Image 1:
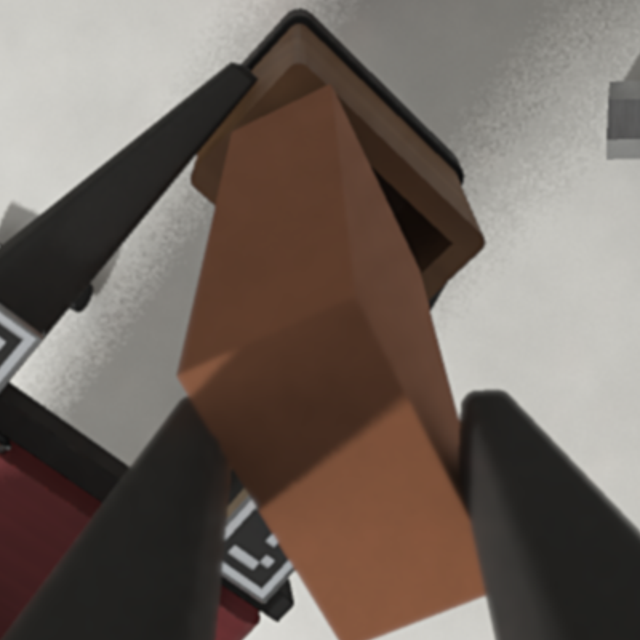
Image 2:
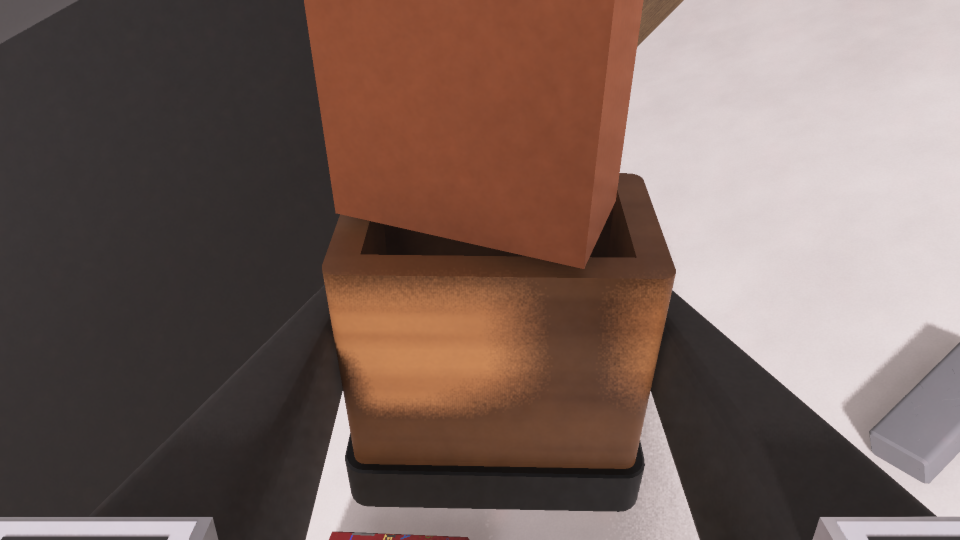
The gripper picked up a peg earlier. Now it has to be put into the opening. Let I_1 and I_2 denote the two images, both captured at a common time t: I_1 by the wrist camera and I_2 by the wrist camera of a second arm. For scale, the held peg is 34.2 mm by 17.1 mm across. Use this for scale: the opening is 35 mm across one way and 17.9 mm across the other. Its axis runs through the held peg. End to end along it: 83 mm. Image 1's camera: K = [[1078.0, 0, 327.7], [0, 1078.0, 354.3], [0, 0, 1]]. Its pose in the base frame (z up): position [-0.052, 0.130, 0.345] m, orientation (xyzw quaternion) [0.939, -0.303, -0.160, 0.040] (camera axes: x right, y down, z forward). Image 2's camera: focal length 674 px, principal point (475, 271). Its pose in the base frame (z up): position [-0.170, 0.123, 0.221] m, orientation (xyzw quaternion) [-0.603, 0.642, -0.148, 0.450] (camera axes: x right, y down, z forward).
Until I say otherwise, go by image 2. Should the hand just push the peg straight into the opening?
No. Twist the peg 21° anticlockwise, as seen from its back end. Shift the peg 3 mm to the right. Then guide it straight in.

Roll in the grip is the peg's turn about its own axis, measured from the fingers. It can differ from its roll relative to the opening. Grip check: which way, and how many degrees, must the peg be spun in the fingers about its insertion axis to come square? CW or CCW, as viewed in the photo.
CW 25°

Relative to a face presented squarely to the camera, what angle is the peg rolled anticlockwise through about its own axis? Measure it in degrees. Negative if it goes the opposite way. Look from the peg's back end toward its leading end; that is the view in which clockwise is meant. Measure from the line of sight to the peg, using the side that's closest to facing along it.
-22

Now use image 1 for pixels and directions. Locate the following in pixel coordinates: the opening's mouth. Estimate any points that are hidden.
(340, 211)

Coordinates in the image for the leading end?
(328, 203)

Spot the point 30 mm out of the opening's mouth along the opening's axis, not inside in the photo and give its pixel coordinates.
(347, 281)

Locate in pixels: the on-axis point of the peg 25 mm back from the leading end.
(332, 259)

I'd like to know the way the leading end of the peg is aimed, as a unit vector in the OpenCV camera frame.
[-0.02, -0.44, 0.90]

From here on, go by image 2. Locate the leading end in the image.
(477, 206)

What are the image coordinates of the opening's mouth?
(497, 218)

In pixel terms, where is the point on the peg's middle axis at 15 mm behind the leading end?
(477, 101)

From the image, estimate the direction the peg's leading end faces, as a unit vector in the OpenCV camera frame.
[0.00, 0.80, 0.60]

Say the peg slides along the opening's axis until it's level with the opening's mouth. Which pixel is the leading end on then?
(477, 217)

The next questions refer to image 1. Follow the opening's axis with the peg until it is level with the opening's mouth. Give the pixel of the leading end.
(328, 199)
